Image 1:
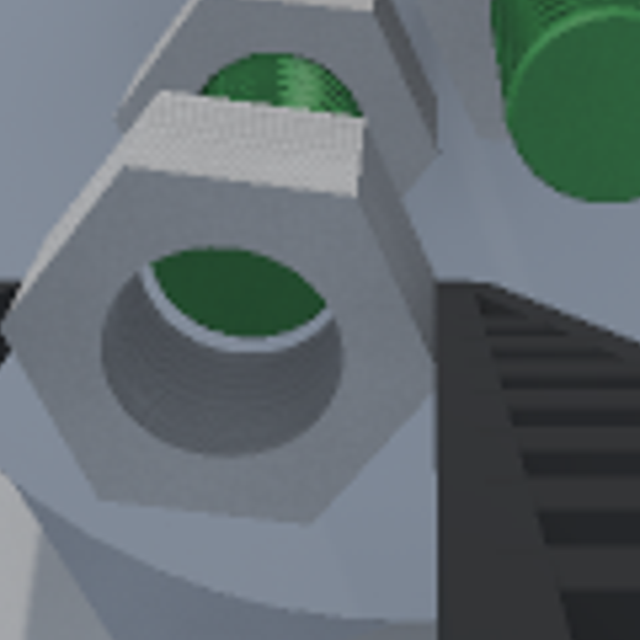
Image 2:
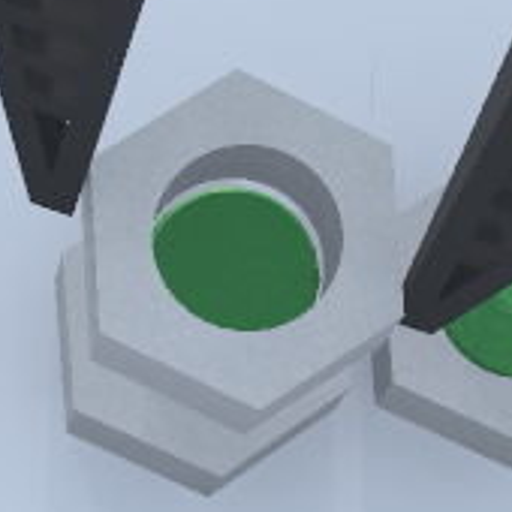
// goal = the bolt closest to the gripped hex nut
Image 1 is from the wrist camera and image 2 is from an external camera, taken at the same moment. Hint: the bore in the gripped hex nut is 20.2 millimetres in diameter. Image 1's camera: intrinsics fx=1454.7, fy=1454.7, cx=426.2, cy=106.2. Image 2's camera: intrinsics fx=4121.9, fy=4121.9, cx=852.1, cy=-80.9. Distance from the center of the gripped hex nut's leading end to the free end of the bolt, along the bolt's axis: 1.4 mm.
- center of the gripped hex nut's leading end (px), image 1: (245, 260)
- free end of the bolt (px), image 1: (247, 253)
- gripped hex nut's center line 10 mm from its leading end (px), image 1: (232, 313)
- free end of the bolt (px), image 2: (231, 271)
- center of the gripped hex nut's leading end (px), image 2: (232, 268)
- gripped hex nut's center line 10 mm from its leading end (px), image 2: (241, 250)
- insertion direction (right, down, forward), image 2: [-0.24, 0.27, 0.93]
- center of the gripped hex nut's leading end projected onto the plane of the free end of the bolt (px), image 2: (231, 271)
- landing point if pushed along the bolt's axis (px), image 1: (247, 253)

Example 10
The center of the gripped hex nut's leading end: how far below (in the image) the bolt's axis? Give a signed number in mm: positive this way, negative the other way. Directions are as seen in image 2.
0.0

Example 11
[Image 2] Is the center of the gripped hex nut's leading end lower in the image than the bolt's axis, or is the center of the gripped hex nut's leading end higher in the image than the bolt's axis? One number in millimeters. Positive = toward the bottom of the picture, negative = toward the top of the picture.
0.0
